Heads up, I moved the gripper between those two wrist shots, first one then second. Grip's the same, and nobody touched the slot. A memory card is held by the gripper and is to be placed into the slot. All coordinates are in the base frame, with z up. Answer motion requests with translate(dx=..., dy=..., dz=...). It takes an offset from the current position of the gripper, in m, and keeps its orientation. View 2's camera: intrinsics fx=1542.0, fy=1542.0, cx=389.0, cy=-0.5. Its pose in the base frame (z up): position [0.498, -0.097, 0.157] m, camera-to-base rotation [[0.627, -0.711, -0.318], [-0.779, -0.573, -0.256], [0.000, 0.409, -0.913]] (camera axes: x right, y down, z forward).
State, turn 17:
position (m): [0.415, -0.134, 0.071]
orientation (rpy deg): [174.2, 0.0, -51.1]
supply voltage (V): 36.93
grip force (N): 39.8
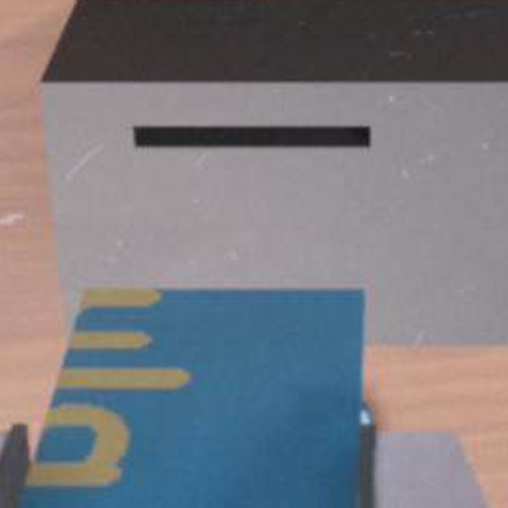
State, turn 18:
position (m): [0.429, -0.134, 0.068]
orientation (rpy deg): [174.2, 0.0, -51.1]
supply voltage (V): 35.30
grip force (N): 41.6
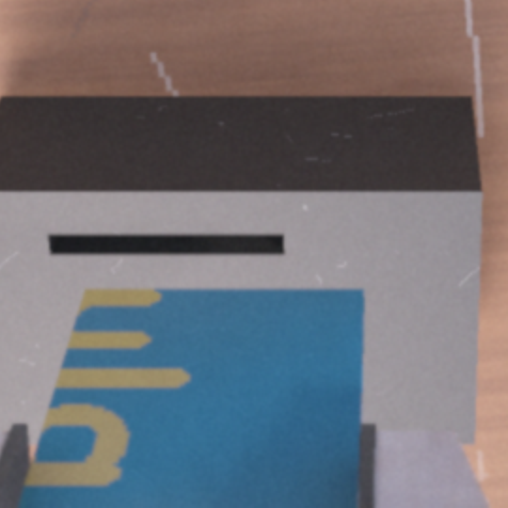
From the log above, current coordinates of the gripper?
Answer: [0.429, -0.134, 0.068]

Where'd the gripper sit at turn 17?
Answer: [0.415, -0.134, 0.071]
